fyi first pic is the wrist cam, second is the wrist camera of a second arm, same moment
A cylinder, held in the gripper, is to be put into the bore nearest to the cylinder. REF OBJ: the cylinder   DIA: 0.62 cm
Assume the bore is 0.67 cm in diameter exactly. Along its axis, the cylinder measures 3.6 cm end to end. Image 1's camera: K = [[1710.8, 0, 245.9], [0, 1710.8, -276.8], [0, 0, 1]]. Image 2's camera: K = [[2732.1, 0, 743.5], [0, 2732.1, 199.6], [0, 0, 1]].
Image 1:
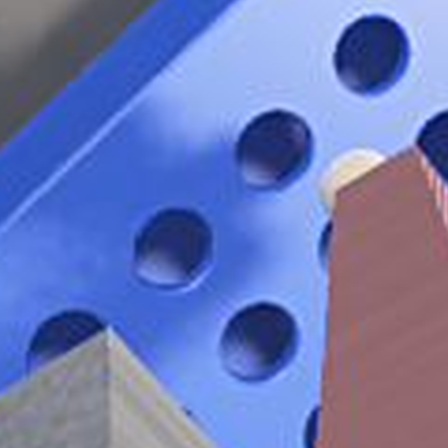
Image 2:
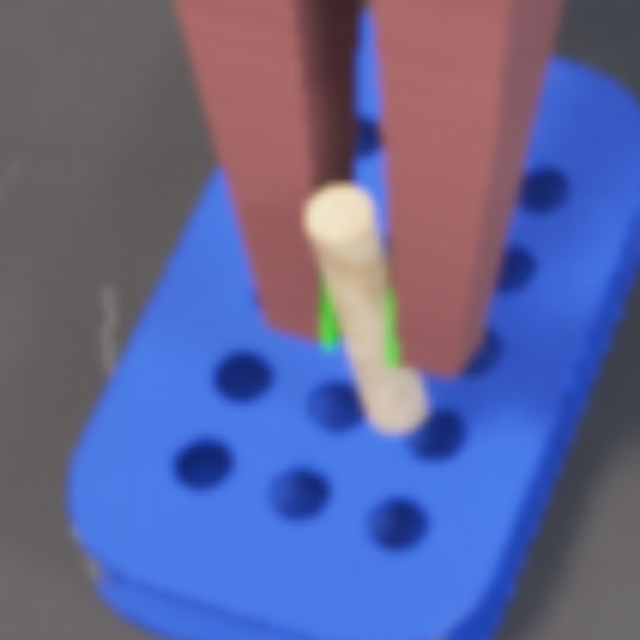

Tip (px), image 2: (397, 407)
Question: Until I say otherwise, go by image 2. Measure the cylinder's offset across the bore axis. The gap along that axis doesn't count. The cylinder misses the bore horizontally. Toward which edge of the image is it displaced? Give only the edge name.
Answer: left
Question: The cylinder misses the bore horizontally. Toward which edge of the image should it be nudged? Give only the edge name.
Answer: right
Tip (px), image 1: (356, 187)
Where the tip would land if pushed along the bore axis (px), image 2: (401, 444)
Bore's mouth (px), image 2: (435, 434)
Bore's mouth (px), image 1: (275, 151)
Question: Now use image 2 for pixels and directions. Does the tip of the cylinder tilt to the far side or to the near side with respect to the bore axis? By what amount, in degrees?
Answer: Near side, 3.7 degrees
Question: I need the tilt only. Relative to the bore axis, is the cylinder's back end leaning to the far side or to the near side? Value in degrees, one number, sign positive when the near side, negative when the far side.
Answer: -3.7
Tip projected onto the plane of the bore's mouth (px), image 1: (318, 157)
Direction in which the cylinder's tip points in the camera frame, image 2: [0.05, 0.58, 0.81]
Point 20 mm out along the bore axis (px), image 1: (368, 230)
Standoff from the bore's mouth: 8.4 mm
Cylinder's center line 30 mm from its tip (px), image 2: (350, 250)
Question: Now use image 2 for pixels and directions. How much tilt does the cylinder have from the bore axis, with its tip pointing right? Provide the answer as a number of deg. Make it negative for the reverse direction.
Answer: +5.3
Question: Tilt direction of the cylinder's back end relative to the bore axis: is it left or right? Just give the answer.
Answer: Left
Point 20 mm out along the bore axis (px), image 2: (427, 344)
